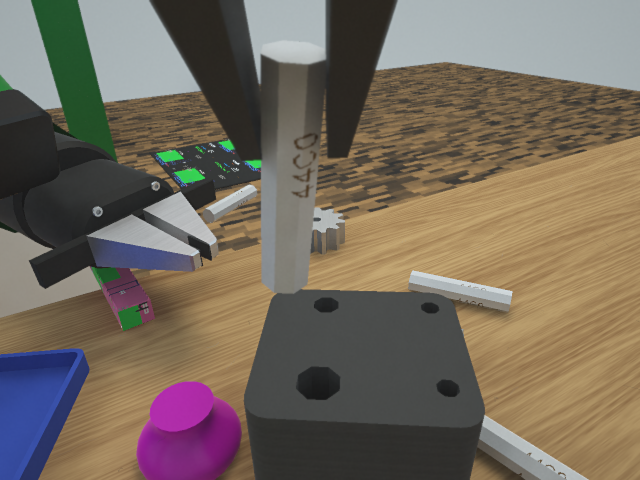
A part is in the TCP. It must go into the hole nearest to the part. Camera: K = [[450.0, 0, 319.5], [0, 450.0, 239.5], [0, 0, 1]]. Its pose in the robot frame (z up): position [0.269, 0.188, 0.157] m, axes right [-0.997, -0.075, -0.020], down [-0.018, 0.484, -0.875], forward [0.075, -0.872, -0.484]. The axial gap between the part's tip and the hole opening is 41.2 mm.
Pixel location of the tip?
[285, 276]

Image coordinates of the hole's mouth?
[318, 382]

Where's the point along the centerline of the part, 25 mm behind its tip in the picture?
[288, 194]

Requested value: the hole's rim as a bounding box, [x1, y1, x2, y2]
[296, 366, 340, 400]

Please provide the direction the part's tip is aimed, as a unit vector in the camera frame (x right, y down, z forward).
[-0.08, 0.76, 0.64]

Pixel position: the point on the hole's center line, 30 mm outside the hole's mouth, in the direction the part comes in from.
[315, 302]

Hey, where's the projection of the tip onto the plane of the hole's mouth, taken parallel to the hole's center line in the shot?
[293, 392]

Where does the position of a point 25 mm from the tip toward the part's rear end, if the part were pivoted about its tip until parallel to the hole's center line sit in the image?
[278, 184]

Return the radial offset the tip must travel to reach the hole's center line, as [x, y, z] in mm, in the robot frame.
[-7.2, -4.3, 0.0]

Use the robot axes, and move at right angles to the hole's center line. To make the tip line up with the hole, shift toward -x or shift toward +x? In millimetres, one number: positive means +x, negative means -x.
-7.2

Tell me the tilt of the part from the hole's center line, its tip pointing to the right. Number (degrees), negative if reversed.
-5

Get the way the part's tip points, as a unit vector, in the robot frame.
[0.12, -0.19, -0.98]

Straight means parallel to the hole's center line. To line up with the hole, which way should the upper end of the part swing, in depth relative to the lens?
Away from the lens

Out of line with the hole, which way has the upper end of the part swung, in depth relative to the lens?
Toward the lens

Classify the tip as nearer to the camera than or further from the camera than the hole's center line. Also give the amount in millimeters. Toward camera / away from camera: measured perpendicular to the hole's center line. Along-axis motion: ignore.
3.3 mm nearer

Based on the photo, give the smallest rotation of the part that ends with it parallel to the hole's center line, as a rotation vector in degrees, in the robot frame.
[11, 7, 0]

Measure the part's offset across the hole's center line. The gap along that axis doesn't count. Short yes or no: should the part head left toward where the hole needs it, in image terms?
No

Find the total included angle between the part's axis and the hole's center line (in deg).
13
